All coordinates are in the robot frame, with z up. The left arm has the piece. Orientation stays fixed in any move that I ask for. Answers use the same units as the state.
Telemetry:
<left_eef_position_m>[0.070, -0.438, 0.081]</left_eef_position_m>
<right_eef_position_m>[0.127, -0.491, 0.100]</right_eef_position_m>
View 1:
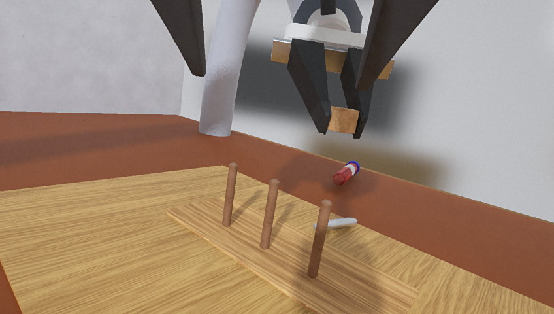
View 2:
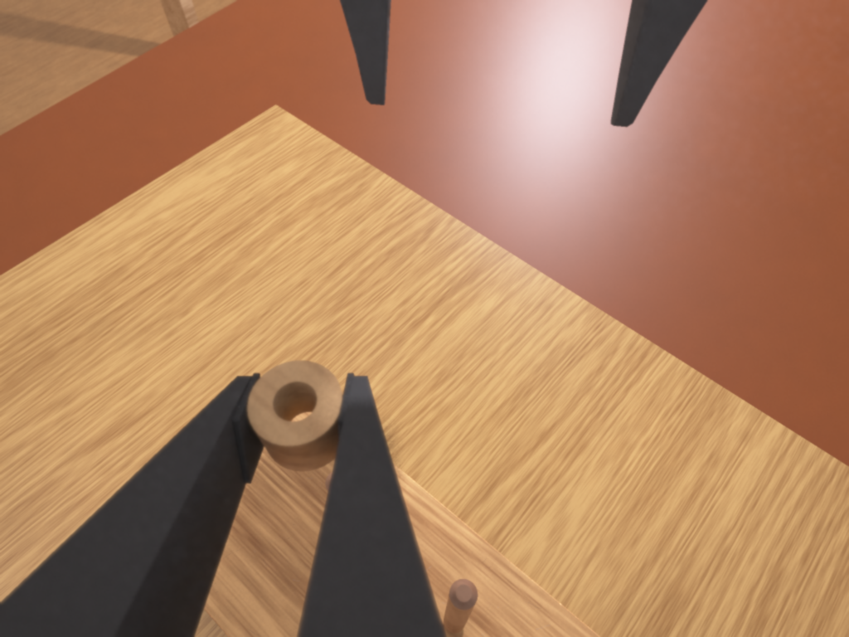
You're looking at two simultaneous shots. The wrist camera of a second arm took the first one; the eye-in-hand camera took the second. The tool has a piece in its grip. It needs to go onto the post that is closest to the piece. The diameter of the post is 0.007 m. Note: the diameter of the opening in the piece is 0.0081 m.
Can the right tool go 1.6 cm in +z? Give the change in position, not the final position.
[0.000, 0.000, 0.016]
